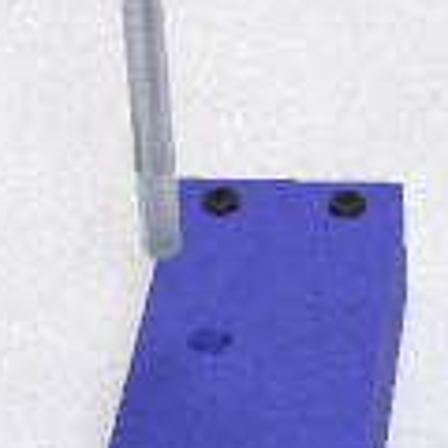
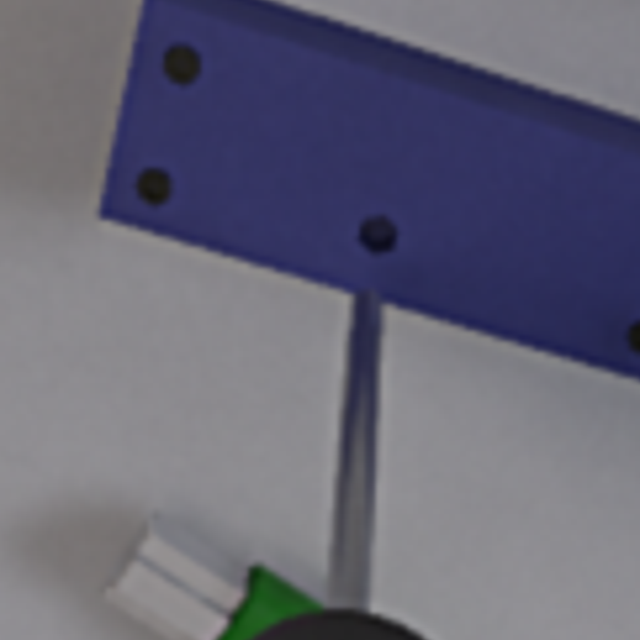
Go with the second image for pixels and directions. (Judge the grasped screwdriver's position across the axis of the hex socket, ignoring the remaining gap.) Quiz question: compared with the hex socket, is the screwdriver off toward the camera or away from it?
Away from it

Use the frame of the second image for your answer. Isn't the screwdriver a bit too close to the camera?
No

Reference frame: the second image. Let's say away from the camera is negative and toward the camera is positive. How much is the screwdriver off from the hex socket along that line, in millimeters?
-4 mm
